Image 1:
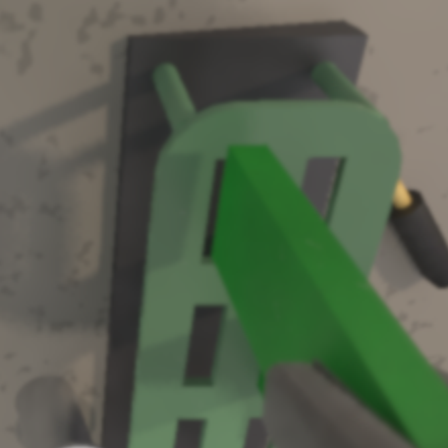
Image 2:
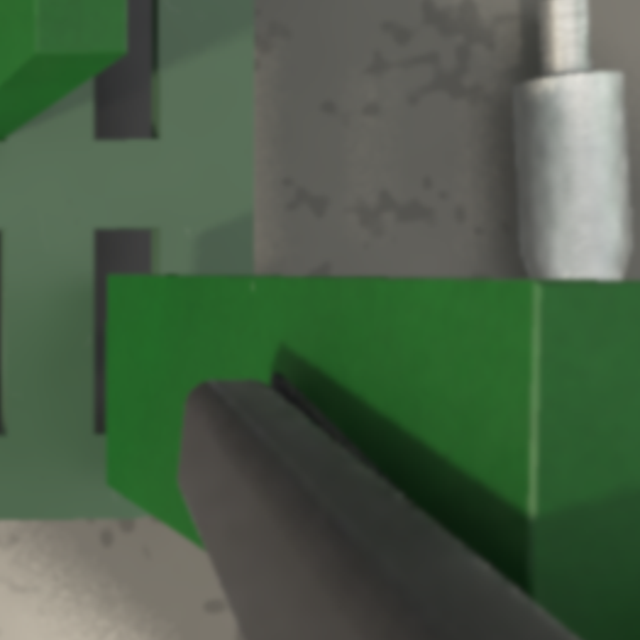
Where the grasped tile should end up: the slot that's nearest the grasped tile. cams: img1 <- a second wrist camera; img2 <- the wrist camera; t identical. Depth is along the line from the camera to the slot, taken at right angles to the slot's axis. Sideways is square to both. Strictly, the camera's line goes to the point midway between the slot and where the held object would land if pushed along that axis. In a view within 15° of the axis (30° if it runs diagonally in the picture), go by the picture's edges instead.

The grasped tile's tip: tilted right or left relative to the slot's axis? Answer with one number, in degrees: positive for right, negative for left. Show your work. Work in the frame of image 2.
Tip at x=138, y=379
50 mm back along its center line: x=309, y=433
If it were straight, that would be at x=325, y=411
The difference has a component of 15.7 px left
At about 13.93 px/mm, that's 15.7 / 13.93 = 1.1 mm
Its back end leans asin(1.1 / 50) = 1° that way, so its tip points right
Final answer: 1

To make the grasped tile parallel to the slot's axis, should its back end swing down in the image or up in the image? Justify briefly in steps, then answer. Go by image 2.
Tip at x=138, y=379
50 mm back along its center line: x=309, y=433
If it were straight, that would be at x=325, y=411
The difference has a component of 21.7 px down in the image
At about 13.82 px/mm, that's 21.7 / 13.82 = 1.6 mm
Its back end leans asin(1.6 / 50) = 2° that way, so its tip points up in the image
Final answer: up

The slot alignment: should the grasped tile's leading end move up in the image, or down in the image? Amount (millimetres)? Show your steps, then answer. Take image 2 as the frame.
Tip at x=138, y=379, slot at x=126, y=331
Gap along the axis ≈ 5.5 mm
Pushed straight in, it lands at x=125, y=377
Its miss has a component of 46.2 px down in the image
Scale that way ≈ 8.99 px/mm
Offset = 46.2 / 8.99 = 5.1 mm
Final answer: 5.1 mm up
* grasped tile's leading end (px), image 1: x=237, y=203
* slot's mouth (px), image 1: x=226, y=214
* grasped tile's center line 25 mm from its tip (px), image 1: x=276, y=271
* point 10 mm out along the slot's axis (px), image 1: x=237, y=239
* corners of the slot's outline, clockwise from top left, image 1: x=215, y=158, x=255, y=158, x=235, y=264, x=200, y=264
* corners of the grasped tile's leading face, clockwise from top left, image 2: x=106, y=274, x=171, y=274, x=169, y=484, x=105, y=484
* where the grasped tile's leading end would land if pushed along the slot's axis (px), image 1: x=231, y=189

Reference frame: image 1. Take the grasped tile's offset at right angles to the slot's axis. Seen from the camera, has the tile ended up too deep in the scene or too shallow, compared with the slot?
Too shallow

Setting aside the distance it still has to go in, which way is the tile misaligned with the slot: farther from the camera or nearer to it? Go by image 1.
Nearer
